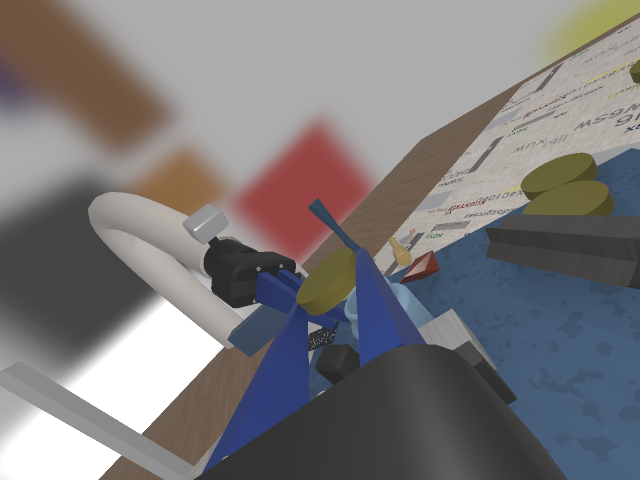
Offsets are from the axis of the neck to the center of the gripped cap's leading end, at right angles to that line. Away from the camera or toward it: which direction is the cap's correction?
Away from the camera.
